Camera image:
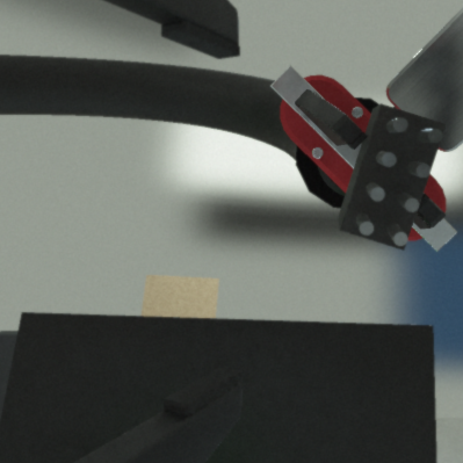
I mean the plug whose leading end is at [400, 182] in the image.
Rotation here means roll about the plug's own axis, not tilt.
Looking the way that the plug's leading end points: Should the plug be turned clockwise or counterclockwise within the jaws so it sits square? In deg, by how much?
counterclockwise, 27°

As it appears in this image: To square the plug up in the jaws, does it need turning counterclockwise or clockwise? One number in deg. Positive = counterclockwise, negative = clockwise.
-27

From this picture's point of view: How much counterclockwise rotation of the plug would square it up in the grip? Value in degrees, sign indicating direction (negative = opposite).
-27
